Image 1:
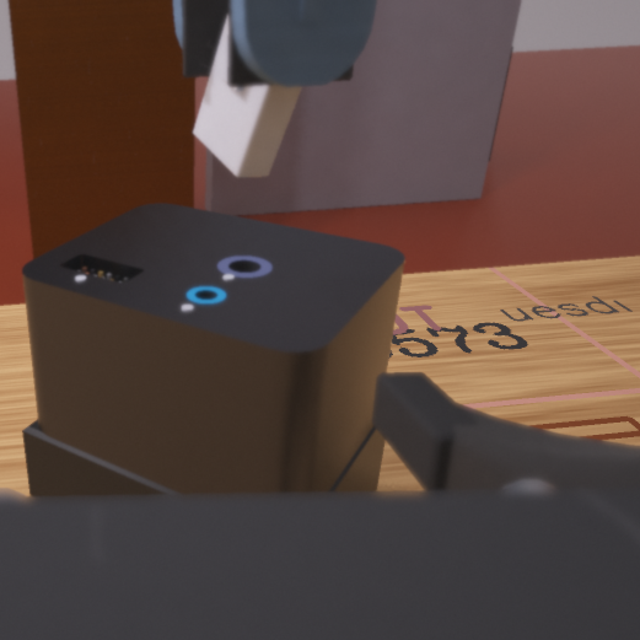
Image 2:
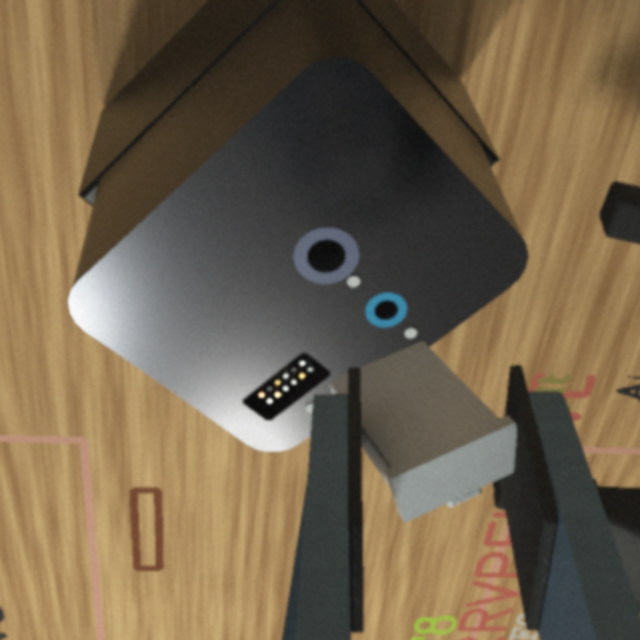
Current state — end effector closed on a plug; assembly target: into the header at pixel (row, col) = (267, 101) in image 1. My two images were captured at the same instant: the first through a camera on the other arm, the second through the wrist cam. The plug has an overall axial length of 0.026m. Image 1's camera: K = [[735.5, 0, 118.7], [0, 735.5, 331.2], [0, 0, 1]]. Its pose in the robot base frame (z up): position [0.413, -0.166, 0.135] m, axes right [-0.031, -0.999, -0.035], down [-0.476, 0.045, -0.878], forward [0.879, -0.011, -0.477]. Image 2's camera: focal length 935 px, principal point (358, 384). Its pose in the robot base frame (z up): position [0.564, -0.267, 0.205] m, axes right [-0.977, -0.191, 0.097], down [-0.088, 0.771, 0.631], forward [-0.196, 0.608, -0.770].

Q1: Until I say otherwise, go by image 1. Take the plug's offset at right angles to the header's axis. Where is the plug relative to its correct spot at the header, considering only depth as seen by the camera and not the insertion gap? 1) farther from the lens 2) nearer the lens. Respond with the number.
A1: 2
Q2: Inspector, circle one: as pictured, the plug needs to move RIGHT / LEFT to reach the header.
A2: Left
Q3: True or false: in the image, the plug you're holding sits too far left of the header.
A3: False
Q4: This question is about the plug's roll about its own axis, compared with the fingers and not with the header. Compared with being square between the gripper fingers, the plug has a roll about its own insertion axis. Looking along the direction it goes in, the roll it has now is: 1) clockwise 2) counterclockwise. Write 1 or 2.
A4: 2
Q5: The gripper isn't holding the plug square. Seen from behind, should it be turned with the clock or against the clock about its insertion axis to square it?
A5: It should be turned with the clock.
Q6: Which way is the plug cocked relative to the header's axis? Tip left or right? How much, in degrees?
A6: left, 14°
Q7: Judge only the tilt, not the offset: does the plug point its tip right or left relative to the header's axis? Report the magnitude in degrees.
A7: left, 14°
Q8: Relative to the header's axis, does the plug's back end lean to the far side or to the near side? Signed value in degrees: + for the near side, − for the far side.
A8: 11
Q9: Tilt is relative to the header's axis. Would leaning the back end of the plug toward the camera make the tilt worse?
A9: Yes
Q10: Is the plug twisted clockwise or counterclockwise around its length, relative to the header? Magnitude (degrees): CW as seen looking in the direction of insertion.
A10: clockwise, 28°
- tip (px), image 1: (229, 154)
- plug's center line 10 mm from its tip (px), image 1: (248, 97)
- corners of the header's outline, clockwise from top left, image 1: (58, 265), (81, 253), (145, 269), (123, 283)
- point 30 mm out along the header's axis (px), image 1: (93, 109)
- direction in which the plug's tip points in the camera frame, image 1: [-0.21, 0.75, 0.63]
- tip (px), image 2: (381, 378)
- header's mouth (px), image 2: (286, 387)
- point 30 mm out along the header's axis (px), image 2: (293, 514)
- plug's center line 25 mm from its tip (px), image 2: (455, 467)
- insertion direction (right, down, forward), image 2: [-0.10, -0.63, 0.77]
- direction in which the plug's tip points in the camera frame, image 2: [-0.34, -0.44, 0.83]
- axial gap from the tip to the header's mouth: 24 mm
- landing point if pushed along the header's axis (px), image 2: (364, 287)
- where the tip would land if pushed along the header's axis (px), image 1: (224, 283)
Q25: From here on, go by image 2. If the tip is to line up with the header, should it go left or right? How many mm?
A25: left, 15 mm
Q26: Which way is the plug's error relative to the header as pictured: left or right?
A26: Right
